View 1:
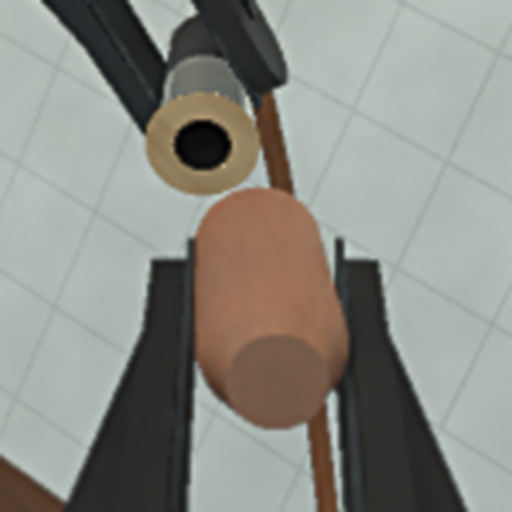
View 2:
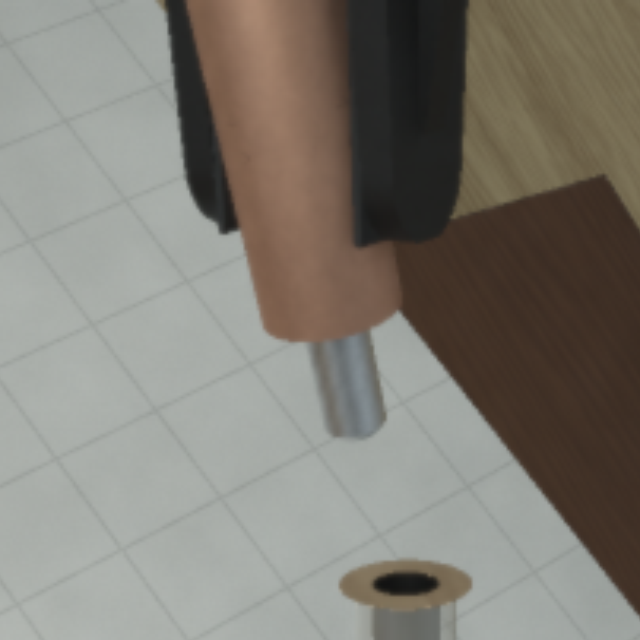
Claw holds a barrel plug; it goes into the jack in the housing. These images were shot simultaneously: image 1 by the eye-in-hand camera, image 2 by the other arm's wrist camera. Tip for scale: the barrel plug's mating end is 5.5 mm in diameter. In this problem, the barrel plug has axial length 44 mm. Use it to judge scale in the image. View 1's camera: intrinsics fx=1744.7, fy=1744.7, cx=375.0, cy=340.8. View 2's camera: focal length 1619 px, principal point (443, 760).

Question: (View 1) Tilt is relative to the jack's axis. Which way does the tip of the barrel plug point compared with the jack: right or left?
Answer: Left
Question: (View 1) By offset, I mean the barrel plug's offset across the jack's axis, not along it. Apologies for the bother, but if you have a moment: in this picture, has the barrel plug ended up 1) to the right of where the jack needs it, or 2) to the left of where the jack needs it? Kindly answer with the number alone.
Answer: 1
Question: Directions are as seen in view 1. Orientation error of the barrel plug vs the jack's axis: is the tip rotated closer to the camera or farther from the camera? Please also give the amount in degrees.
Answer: farther, 14 degrees
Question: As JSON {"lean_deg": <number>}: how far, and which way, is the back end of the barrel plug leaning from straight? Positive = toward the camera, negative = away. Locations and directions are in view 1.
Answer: {"lean_deg": 14}
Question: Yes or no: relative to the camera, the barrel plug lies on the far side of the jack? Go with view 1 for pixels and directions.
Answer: Yes
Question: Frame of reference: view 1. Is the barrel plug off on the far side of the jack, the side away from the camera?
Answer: Yes
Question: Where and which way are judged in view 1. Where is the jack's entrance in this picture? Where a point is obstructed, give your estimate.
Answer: (202, 145)
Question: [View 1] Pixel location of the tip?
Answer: (253, 215)
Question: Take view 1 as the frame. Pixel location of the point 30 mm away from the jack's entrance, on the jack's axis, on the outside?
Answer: (193, 301)
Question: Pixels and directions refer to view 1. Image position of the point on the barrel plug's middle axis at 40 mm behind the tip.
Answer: (274, 363)
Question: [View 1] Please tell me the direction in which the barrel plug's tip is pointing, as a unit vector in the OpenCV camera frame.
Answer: [-0.11, -0.35, 0.93]
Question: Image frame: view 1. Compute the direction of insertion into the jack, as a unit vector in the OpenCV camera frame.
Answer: [-0.05, -0.55, 0.83]
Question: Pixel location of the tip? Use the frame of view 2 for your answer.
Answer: (357, 430)
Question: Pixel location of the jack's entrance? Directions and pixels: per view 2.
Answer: (405, 583)
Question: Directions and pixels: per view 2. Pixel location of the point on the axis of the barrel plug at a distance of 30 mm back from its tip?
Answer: (283, 72)
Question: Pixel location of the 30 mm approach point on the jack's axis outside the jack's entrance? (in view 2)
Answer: (400, 232)
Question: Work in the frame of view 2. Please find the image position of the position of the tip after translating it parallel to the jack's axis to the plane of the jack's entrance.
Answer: (361, 570)
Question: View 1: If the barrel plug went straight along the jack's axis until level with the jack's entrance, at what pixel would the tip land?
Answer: (253, 154)
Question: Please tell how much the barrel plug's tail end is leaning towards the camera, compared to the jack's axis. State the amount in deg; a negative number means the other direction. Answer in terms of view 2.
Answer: 10
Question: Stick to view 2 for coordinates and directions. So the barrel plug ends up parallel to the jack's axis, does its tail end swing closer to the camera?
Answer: no
